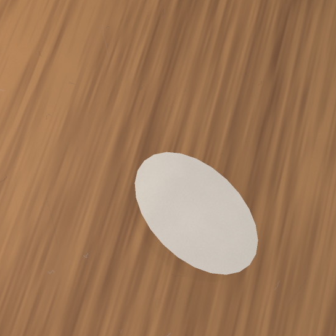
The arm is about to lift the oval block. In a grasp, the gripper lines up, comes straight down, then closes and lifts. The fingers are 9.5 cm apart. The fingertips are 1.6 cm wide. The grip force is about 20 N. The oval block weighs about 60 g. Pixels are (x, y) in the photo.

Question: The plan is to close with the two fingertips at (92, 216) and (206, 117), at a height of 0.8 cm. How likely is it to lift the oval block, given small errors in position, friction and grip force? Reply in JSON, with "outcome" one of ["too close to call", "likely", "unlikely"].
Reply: {"outcome": "too close to call"}
